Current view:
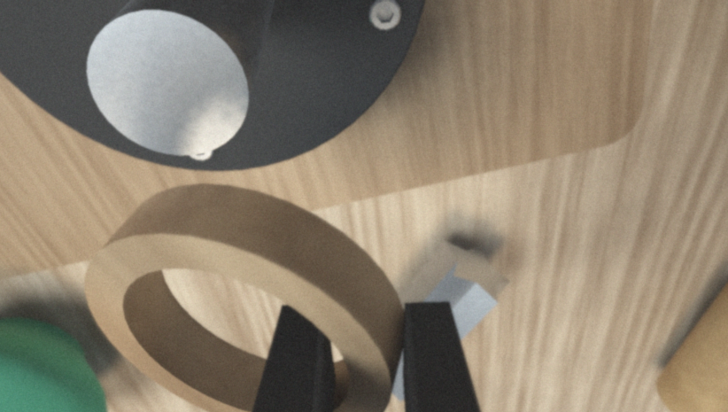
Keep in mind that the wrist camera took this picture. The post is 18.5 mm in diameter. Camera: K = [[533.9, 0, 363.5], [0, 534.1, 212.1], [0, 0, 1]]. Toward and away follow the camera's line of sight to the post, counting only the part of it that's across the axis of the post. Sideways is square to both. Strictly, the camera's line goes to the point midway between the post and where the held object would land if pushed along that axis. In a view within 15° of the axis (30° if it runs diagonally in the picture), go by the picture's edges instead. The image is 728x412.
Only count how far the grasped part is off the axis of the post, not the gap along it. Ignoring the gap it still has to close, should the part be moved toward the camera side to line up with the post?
Yes
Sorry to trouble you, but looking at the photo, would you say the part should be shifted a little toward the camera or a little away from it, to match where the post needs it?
toward
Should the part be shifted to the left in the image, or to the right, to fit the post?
It should be shifted to the left.
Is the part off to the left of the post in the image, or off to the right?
It's off to the right.
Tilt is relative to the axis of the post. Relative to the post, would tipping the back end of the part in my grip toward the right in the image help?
Yes
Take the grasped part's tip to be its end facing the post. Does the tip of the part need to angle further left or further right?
Further left
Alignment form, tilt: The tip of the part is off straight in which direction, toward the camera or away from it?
The tip is off straight by 10° toward the camera.
